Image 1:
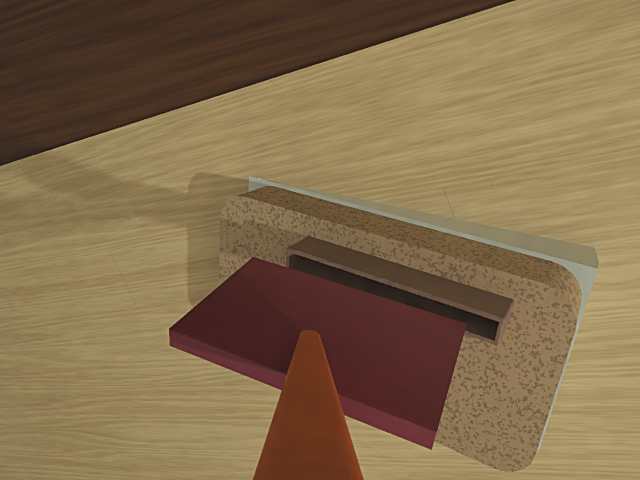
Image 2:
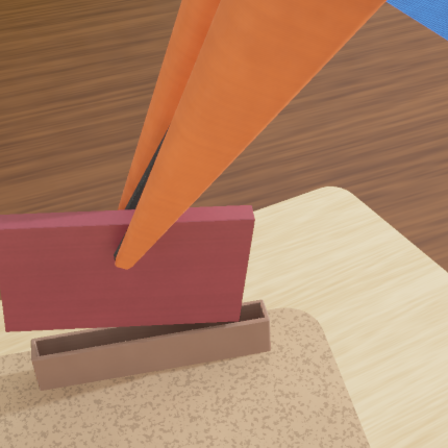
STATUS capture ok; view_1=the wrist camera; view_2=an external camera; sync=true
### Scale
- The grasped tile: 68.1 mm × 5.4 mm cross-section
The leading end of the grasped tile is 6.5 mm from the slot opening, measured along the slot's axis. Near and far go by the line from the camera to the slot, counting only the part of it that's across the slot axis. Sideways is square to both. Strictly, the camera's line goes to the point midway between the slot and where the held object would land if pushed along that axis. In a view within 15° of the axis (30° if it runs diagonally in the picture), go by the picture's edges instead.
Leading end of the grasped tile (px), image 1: (351, 295)
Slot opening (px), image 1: (382, 292)
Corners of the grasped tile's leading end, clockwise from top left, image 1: (253, 256), (467, 323), (462, 338), (252, 270)
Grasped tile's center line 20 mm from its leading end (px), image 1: (326, 331)
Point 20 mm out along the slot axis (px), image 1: (353, 320)
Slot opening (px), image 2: (149, 329)
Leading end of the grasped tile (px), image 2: (122, 319)
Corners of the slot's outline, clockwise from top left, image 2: (35, 340), (259, 302), (264, 317), (35, 356)
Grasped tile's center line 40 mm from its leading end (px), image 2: (124, 223)
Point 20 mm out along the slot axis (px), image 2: (141, 281)
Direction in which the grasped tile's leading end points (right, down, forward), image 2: [-0.02, 0.76, 0.64]
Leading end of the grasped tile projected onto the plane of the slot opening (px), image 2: (125, 334)
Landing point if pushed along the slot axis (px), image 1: (361, 287)
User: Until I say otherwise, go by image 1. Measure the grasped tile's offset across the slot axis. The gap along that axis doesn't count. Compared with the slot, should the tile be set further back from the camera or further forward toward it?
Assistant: Further forward
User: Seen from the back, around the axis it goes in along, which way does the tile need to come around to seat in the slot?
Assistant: Counterclockwise
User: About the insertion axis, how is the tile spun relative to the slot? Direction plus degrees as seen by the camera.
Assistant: CW 3°
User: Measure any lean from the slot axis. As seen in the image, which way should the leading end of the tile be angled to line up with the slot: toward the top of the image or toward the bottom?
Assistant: bottom
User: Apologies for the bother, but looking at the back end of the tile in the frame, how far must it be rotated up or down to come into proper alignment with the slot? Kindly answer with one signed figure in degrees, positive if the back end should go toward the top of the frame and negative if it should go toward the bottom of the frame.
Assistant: +9°
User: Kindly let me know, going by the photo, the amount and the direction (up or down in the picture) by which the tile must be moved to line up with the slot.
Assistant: Down, 5.6 mm
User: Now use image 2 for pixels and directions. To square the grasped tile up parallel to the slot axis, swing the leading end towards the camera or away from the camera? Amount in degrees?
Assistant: Towards, 5 degrees
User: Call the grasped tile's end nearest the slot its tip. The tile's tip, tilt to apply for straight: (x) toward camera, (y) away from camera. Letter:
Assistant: x
